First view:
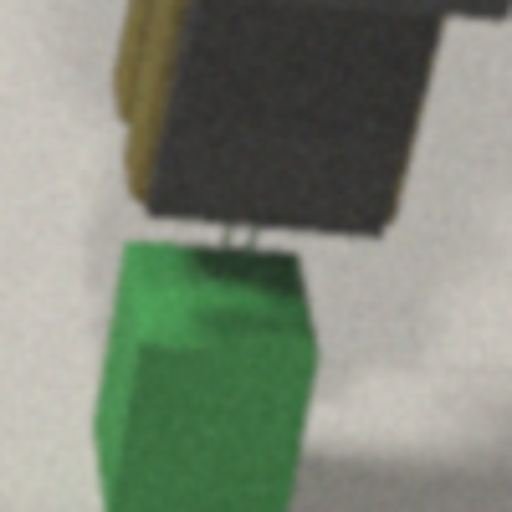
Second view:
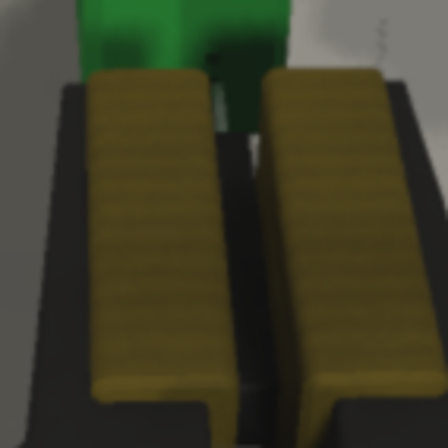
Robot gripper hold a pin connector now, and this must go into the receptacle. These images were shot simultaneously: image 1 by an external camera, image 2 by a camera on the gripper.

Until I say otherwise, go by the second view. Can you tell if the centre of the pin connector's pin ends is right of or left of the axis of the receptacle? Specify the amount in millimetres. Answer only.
0.0 mm
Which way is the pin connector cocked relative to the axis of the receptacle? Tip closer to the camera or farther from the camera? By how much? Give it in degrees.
1° closer
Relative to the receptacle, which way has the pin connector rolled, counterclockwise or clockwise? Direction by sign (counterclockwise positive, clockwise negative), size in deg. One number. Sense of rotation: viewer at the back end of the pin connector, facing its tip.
0
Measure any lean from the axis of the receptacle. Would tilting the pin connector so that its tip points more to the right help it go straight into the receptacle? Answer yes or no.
no
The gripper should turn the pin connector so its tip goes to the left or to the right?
So the tip goes to the left.
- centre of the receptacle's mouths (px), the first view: (230, 275)
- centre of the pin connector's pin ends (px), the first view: (236, 249)
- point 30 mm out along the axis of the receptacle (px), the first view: (279, 17)
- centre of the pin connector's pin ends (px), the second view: (216, 99)
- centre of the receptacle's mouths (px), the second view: (212, 72)
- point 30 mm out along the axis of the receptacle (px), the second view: (259, 367)
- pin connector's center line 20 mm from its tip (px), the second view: (236, 296)
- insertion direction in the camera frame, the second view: [-0.08, -0.56, 0.83]
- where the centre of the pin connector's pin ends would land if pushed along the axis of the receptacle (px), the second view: (212, 73)
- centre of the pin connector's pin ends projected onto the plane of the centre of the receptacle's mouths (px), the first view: (231, 275)
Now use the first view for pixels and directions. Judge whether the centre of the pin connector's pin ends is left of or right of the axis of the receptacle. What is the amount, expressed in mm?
0.1 mm right
